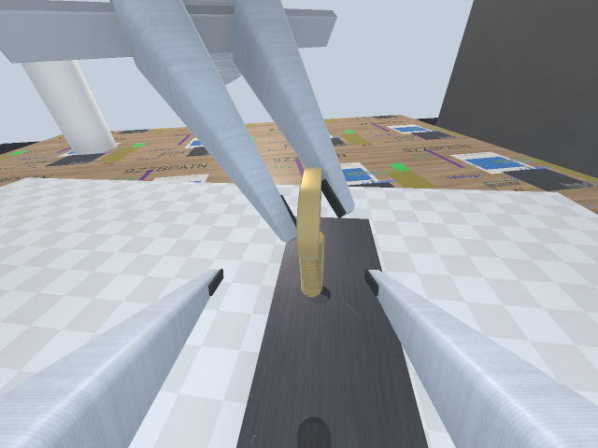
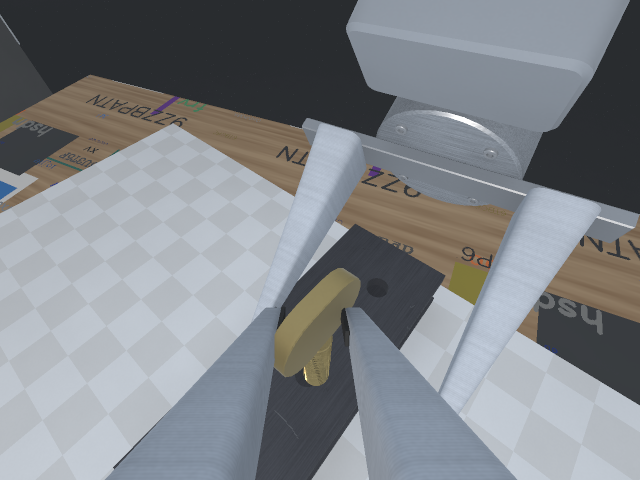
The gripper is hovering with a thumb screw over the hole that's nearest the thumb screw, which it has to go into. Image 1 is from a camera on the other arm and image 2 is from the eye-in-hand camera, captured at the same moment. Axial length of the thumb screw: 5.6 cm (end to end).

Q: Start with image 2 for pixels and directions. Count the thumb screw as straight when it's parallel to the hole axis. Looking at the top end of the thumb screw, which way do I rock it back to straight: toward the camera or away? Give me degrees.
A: Toward the camera, 2°

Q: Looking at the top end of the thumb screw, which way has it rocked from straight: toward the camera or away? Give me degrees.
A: Away from the camera, 2°

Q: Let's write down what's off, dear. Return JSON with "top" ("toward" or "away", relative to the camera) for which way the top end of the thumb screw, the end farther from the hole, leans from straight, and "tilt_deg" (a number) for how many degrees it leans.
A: {"top": "away", "tilt_deg": 2}

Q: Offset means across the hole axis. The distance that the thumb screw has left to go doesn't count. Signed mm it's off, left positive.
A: -3.4 mm

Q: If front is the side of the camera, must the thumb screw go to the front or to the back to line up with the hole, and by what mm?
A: To the back, 2.3 mm.

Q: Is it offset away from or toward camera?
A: Toward

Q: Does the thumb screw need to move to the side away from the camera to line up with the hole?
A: Yes

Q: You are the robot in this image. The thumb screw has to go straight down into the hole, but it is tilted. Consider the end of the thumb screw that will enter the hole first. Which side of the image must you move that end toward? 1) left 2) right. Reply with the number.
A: 2

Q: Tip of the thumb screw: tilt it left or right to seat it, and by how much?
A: Right by 3°

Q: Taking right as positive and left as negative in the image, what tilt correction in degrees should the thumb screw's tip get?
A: 3°
